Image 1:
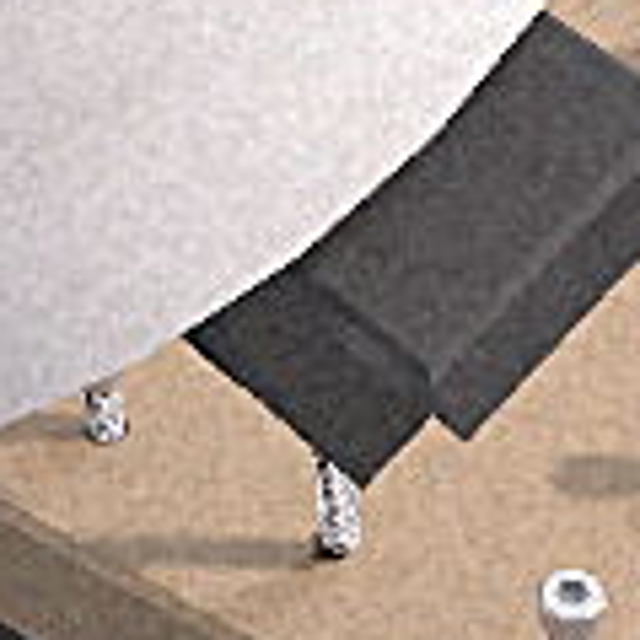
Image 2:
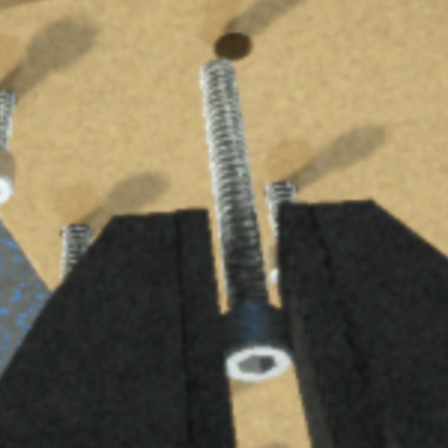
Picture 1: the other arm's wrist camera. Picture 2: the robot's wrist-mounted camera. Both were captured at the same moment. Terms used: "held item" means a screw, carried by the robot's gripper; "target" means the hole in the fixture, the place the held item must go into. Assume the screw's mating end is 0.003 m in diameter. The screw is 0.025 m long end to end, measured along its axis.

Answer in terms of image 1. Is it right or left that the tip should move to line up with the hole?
left
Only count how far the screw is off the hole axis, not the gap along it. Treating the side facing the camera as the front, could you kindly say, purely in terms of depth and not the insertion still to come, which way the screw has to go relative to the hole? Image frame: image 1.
Toward the back
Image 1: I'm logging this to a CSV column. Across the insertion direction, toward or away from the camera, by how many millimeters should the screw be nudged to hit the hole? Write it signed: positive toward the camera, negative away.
-1
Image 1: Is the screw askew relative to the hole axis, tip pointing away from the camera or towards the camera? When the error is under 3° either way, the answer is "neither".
neither
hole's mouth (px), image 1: (327, 545)
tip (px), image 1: (341, 537)
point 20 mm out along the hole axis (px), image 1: (313, 370)
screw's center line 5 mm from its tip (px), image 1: (337, 495)
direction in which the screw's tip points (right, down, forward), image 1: [0.04, 0.68, 0.73]
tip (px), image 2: (217, 69)
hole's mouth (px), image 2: (233, 47)
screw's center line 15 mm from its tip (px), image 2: (238, 222)
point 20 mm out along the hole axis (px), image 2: (262, 255)
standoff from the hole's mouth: 2 mm
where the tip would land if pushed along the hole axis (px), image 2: (215, 49)
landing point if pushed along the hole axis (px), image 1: (342, 555)
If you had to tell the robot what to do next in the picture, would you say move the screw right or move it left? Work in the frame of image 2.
I'd say move it right.
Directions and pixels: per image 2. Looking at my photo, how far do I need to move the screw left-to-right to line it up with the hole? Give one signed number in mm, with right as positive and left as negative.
+2 mm
